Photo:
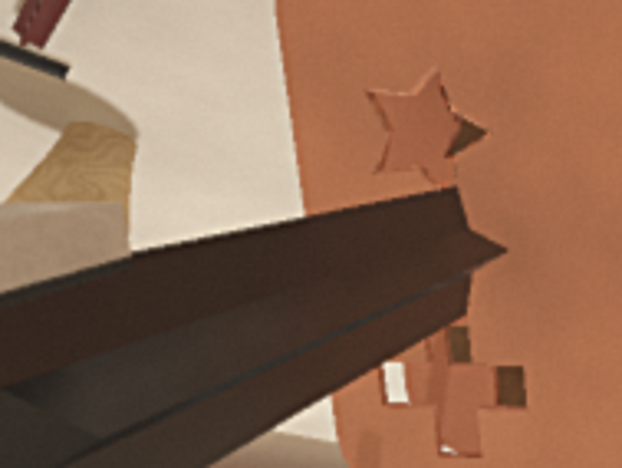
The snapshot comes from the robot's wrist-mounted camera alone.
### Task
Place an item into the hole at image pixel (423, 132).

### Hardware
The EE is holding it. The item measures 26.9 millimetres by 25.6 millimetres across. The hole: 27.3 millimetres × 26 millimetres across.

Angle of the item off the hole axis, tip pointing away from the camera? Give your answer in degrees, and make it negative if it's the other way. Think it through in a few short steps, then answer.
Tip at [440, 250]
50 mm back along its center line: [323, 294]
If it were straight, that would be at [276, 316]
The difference has a component of 48.2 px towards the camera
At about 5.78 px/mm, that's 48.2 / 5.78 = 8.3 mm
Its back end leans asin(8.3 / 50) = 10° that way, so its tip points away from the camera
Answer: 10
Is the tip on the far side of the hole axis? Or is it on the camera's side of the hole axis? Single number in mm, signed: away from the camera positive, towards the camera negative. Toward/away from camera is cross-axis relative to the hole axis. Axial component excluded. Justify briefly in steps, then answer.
Tip at [440, 250], hole at [423, 132]
Gap along the axis ≈ 12.2 mm
Pushed straight in, it lands at [469, 239]
Its miss has a component of 5.5 px towards the camera
Scale that way ≈ 4.32 px/mm
Offset = 5.5 / 4.32 = 1.3 mm
Answer: -1.3
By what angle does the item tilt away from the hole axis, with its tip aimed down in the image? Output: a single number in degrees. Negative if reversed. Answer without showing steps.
2
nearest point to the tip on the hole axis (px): [391, 137]
